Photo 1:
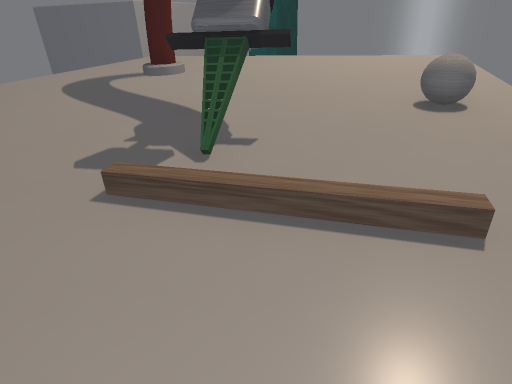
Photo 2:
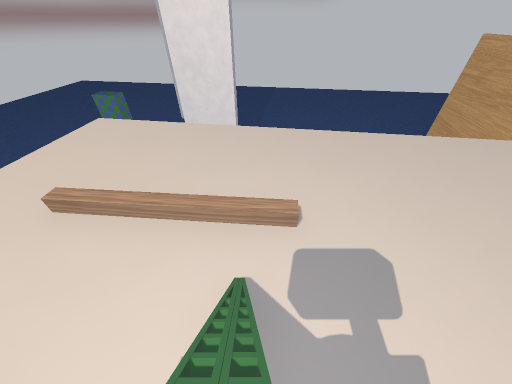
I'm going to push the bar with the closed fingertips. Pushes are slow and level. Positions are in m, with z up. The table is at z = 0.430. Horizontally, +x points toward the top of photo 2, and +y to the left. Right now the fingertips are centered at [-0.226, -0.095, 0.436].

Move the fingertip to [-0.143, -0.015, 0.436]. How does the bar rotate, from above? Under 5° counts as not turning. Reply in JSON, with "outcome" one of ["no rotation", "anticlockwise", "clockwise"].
{"outcome": "no rotation"}

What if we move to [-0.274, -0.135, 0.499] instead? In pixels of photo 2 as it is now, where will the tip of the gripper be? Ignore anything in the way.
[368, 344]

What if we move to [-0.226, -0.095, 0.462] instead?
[237, 261]

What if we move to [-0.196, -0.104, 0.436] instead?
[254, 244]

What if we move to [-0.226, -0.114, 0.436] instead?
[270, 283]
